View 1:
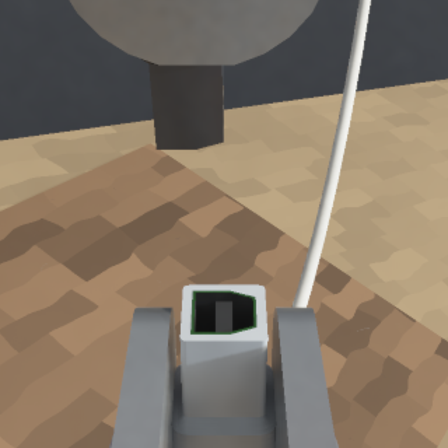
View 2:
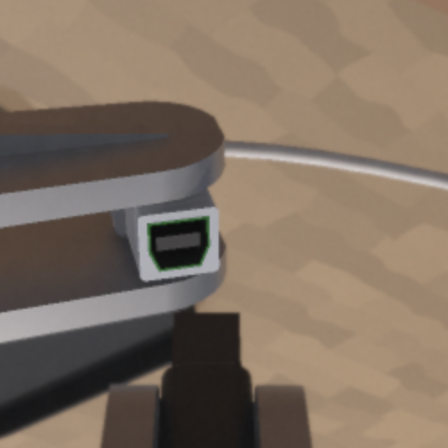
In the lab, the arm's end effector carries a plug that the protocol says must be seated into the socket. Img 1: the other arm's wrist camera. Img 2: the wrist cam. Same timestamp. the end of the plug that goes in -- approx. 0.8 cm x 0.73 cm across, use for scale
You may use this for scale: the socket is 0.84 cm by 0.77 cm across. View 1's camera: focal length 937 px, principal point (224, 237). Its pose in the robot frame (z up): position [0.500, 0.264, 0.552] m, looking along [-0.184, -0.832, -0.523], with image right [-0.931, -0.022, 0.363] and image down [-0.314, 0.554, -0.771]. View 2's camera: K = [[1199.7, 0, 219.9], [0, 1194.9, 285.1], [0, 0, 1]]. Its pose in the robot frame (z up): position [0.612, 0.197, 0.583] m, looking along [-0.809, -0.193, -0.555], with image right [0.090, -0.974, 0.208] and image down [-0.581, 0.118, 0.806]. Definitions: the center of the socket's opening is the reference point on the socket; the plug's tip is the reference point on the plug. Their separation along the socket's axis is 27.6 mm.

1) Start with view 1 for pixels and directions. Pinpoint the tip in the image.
(191, 127)

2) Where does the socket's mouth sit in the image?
(224, 312)

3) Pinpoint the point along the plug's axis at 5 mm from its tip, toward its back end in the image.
(189, 91)

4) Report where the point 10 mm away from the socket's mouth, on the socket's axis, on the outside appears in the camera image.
(224, 248)

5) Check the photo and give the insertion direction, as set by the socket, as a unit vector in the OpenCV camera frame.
[0.00, 0.83, 0.55]

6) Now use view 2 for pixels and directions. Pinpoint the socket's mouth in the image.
(179, 244)

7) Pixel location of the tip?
(207, 335)

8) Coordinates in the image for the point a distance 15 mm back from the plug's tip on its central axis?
(206, 412)

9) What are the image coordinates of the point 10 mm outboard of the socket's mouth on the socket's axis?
(193, 281)

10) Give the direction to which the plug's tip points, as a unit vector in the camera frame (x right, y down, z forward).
[-0.01, -0.54, 0.84]

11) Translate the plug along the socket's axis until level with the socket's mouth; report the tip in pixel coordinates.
(164, 224)

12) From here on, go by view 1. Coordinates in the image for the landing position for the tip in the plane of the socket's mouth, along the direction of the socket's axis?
(195, 321)

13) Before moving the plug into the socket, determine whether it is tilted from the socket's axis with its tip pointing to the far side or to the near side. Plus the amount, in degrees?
13 degrees to the far side

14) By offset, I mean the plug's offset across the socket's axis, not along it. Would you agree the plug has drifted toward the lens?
Yes

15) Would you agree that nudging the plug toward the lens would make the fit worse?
Yes

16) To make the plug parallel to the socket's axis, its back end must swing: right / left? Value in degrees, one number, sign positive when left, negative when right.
-1

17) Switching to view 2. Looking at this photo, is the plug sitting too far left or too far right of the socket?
It's sitting too far left.

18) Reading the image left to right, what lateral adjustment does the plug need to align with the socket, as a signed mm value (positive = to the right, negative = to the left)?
+1 mm
